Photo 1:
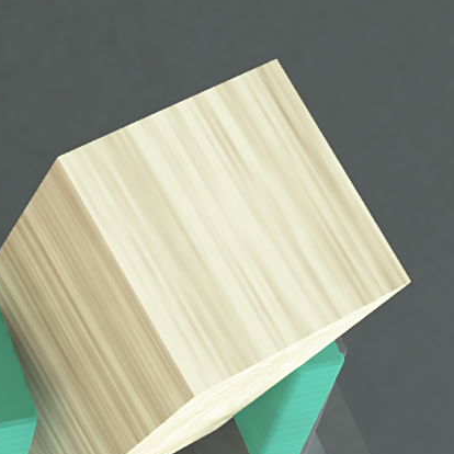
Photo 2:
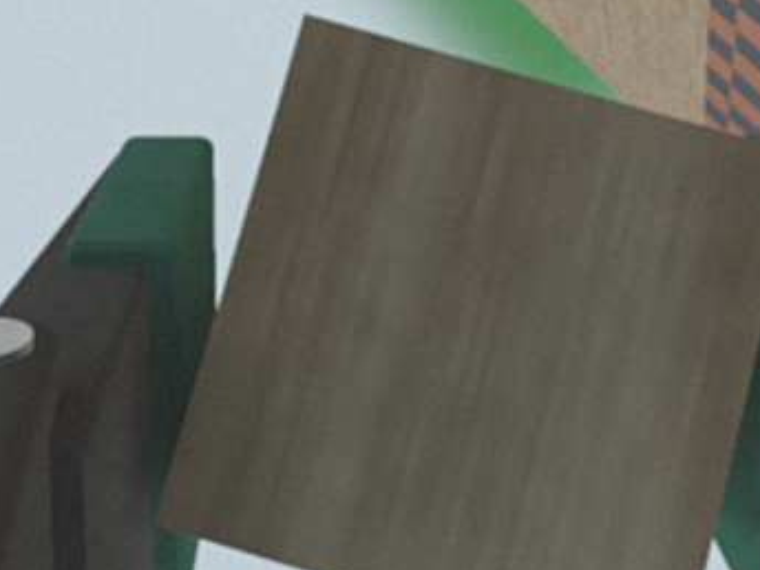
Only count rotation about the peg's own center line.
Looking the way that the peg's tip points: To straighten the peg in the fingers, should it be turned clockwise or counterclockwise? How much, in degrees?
counterclockwise, 16°
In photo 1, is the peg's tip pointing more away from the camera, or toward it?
toward
